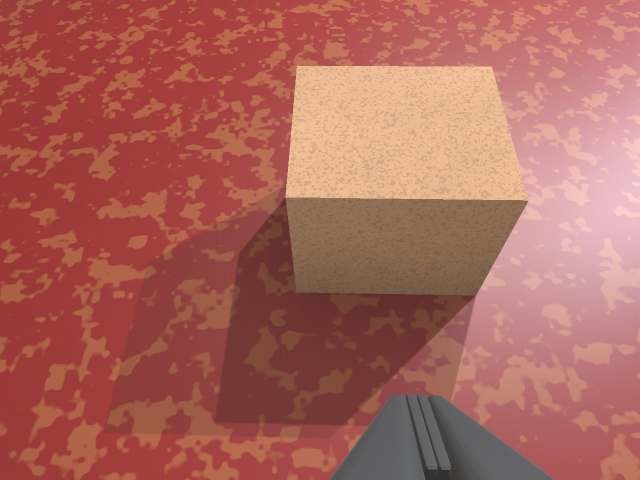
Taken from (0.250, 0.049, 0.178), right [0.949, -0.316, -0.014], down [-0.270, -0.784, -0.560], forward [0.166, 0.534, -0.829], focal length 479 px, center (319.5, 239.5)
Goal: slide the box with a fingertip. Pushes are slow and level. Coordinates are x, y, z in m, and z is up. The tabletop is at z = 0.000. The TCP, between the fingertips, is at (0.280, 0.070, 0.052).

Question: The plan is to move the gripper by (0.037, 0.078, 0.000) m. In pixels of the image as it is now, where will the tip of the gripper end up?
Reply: (416, 169)

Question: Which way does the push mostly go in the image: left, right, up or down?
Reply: up

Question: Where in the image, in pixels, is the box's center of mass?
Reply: (389, 184)

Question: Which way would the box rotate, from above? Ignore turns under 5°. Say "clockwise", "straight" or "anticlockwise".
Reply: anticlockwise
